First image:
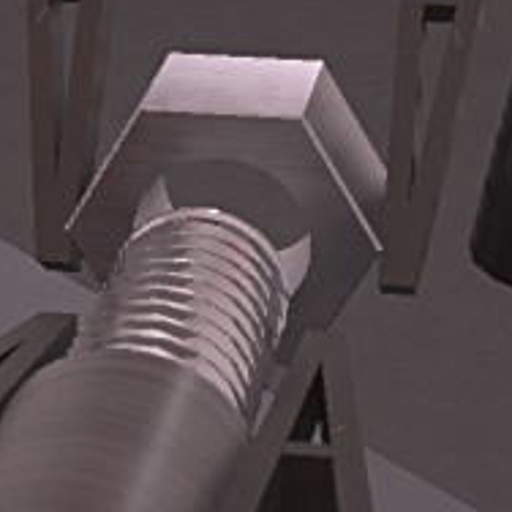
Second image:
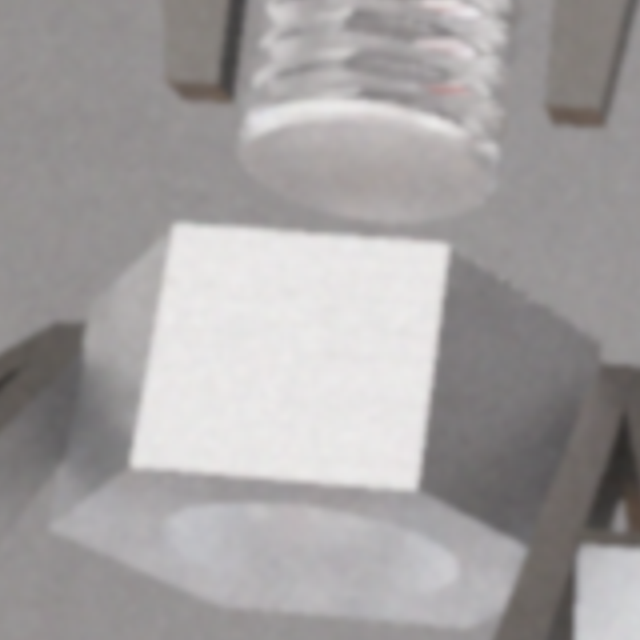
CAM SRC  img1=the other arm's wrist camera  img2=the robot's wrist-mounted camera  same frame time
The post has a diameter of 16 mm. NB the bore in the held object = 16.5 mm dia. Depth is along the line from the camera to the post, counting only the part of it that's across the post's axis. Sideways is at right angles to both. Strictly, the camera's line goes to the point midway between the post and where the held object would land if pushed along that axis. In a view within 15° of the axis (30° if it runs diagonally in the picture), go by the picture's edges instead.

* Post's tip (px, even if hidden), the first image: [203, 285]
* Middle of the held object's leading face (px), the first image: [221, 240]
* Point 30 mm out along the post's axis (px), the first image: [258, 150]
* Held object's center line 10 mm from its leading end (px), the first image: [240, 195]
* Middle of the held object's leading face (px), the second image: [344, 318]
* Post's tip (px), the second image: [366, 172]
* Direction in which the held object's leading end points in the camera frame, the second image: [0.12, -0.87, 0.48]
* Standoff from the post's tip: 9.1 mm
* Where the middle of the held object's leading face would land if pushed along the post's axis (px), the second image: [366, 172]
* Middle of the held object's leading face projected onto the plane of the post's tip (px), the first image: [203, 285]
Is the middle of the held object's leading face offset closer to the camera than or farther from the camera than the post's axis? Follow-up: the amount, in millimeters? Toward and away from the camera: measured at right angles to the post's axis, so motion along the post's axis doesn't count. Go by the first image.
0.0 mm
